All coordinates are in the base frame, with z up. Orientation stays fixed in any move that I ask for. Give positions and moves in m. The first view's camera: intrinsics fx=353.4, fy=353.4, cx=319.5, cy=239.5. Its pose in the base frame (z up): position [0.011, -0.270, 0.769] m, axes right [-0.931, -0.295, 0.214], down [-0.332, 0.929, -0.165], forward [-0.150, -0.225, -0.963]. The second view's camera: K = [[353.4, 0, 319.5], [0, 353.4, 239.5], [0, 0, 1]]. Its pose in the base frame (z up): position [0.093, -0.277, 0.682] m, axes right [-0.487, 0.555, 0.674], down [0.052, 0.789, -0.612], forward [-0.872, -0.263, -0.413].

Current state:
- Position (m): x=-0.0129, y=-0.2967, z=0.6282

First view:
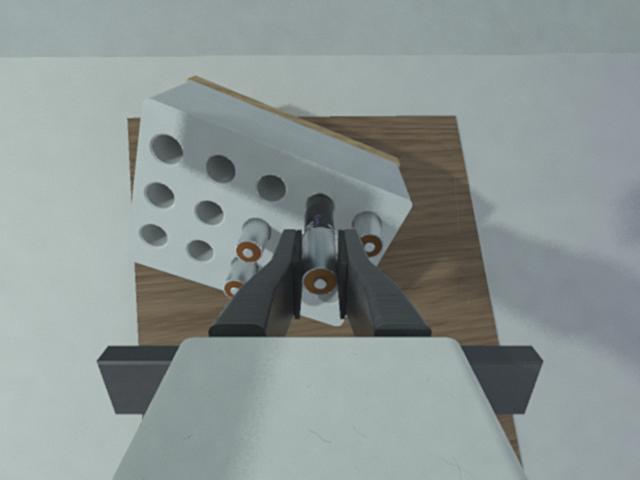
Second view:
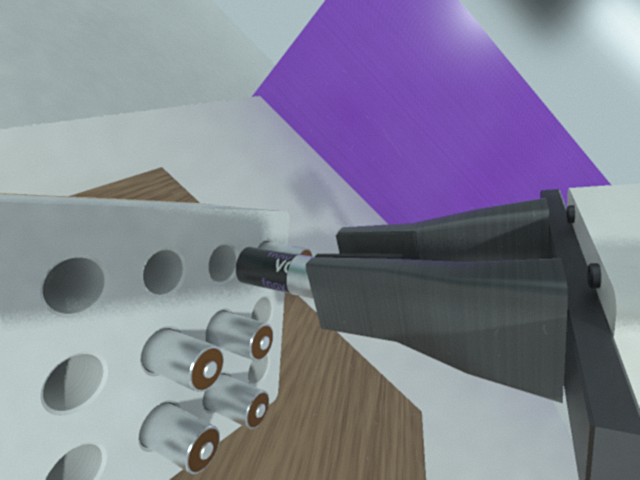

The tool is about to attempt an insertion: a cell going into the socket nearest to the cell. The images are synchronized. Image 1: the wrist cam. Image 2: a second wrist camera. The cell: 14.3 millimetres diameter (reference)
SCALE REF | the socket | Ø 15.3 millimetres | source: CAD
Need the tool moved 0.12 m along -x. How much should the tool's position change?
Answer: x=-0.1200, y=0.0000, z=0.0000
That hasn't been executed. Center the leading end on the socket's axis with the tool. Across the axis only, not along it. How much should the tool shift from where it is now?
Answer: x=-0.0004, y=0.0009, z=-0.0009
